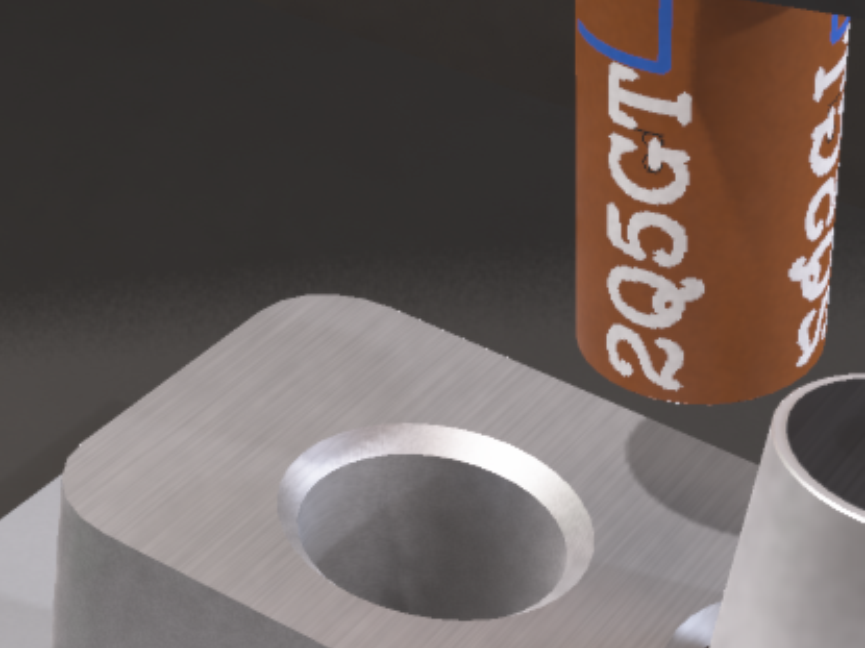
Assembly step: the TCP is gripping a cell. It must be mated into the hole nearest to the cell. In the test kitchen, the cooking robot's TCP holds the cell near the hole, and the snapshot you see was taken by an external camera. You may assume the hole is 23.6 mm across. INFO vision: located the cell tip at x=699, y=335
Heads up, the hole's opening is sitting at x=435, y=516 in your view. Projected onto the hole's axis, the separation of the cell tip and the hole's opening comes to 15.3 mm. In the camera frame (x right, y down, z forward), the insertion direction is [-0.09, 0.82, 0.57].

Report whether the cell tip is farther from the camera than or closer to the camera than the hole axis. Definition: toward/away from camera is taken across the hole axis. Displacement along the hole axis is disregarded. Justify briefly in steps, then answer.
Tip at x=699, y=335, hole at x=435, y=516
Gap along the axis ≈ 15.3 mm
Pushed straight in, it lands at x=664, y=477
Its miss has a component of 87.1 px farther from the camera
Scale that way ≈ 6.62 px/mm
Offset = 87.1 / 6.62 = 13.2 mm
=> farther
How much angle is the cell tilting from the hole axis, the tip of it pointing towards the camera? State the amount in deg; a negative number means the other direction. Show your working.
If it were straight, the cell would be seen about 59° from end-on
It's seen about 55° from end-on
Its top leans 59 - 55 = 4° closer to the camera, so its tip points farther from the camera
=> -4
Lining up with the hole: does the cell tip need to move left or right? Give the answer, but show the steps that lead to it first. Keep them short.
Tip at x=699, y=335, hole at x=435, y=516
Gap along the axis ≈ 15.3 mm
Pushed straight in, it lands at x=664, y=477
Its miss has a component of 215.1 px right
Scale that way ≈ 11.46 px/mm
Offset = 215.1 / 11.46 = 18.8 mm
=> left
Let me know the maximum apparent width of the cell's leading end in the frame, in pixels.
248 px
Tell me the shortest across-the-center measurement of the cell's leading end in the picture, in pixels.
139 px
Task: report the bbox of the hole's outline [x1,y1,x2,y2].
[300, 436, 570, 604]
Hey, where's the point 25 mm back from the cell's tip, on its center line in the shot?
x=708, y=79
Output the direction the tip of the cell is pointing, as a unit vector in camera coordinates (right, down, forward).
[0.10, 0.80, 0.59]
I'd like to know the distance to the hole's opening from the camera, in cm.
20.4 cm
